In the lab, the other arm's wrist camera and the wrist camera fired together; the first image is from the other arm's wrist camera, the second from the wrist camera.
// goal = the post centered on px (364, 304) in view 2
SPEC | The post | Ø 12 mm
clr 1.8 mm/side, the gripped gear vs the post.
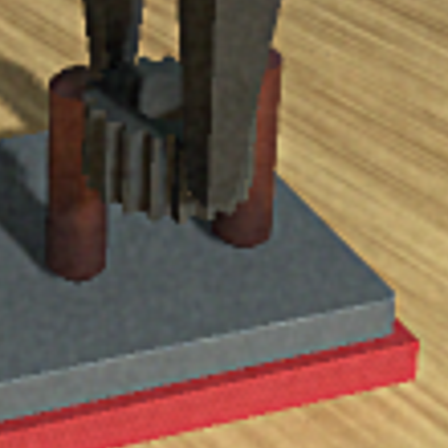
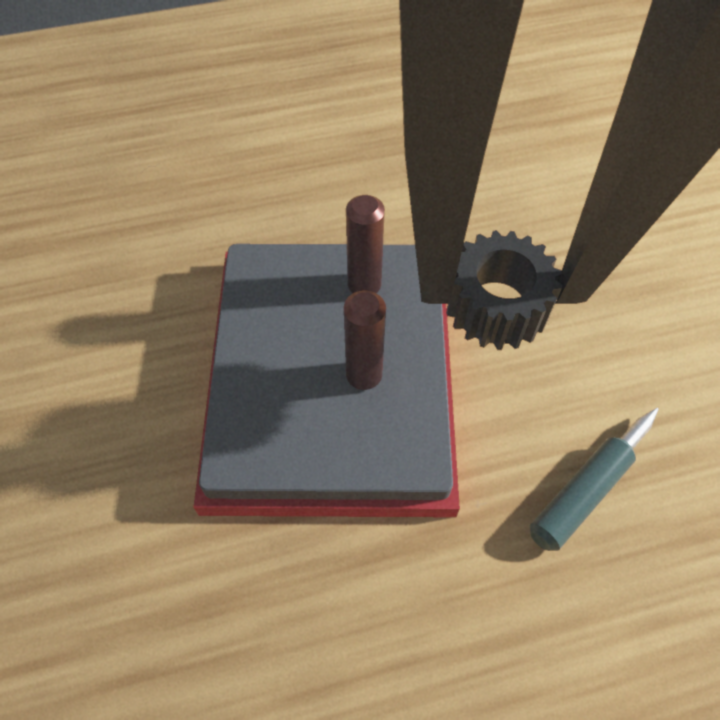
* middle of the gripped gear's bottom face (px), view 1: (166, 175)
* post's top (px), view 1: (81, 75)
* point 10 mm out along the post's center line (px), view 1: (82, 27)
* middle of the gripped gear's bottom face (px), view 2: (496, 305)
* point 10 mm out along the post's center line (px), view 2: (365, 282)
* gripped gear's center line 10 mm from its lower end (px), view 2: (503, 284)
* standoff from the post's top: 0.1 mm
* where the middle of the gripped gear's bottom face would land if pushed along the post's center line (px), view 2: (496, 306)
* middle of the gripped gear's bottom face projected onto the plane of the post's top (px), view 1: (166, 176)

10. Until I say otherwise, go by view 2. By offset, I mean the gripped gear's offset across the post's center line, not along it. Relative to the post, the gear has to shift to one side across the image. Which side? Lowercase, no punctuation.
left

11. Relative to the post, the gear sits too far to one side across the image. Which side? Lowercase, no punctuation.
right

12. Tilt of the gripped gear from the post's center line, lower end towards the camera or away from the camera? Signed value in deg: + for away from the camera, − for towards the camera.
0
